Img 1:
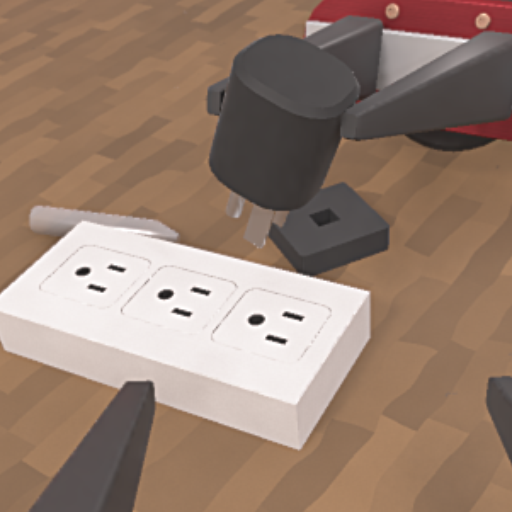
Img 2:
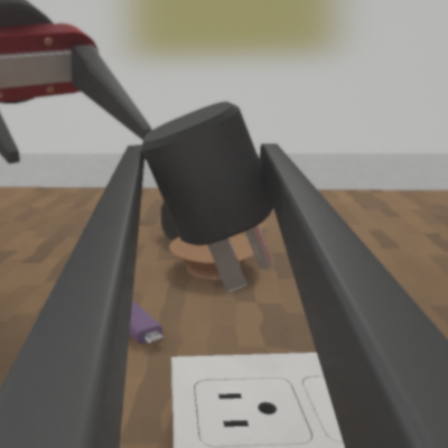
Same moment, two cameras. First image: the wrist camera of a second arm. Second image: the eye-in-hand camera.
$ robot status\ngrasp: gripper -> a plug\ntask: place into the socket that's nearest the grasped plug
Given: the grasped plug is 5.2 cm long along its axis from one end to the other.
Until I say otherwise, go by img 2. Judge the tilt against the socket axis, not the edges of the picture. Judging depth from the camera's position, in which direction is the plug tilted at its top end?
Toward the camera's position
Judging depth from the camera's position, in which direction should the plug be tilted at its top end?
Away from the camera's position
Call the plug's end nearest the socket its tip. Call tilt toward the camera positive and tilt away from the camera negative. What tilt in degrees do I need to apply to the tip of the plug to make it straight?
+7°
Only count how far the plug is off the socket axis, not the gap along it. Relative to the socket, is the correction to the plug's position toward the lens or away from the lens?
Toward the lens
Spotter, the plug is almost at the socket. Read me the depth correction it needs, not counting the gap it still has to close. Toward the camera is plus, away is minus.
+4.9 mm
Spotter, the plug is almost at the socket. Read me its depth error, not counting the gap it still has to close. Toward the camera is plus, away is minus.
-4.9 mm
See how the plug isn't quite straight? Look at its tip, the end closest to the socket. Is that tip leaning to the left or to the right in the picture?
Right
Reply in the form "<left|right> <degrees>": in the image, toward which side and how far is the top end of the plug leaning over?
left 21
